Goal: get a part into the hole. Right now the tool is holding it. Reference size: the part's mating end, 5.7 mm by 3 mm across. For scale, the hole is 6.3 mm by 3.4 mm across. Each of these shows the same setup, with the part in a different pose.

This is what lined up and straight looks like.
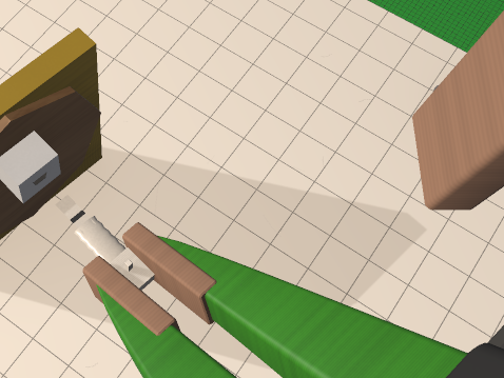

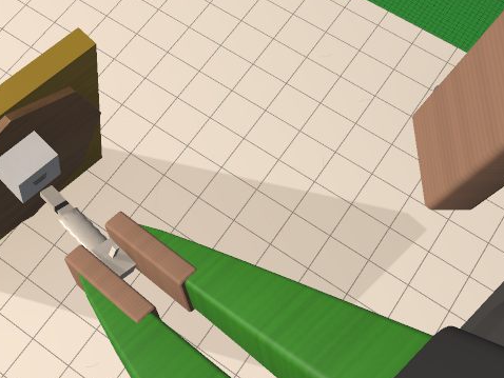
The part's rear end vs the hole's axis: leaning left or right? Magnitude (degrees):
0.0°
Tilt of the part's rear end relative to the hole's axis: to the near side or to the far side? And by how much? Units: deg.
0.0°
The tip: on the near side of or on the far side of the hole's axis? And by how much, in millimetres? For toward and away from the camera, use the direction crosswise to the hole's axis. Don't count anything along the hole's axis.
Far side, 0.6 mm
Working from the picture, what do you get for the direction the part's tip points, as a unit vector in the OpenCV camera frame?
[-0.67, -0.65, 0.36]
